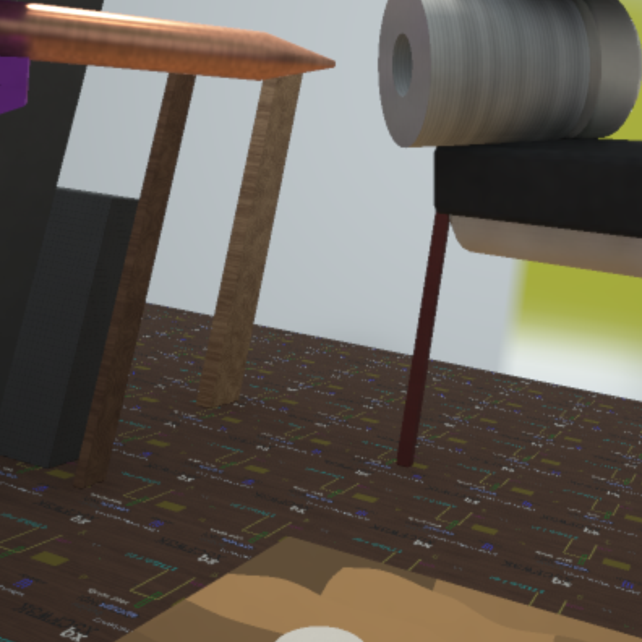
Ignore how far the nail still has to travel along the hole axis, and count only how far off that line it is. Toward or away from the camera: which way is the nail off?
Away from the camera
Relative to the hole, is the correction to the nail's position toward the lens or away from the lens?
Toward the lens
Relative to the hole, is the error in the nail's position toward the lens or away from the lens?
Away from the lens
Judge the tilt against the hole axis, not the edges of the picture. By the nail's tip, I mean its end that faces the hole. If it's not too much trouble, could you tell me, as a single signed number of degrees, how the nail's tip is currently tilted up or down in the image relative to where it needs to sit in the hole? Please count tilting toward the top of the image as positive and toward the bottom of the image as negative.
-6°
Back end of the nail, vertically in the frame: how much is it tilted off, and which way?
6°, up
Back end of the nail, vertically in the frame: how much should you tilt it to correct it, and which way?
6°, down
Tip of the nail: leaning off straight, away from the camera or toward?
Away
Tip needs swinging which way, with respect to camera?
Toward the camera.
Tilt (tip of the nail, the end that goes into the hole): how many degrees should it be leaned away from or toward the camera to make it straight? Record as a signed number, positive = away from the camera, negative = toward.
-4°
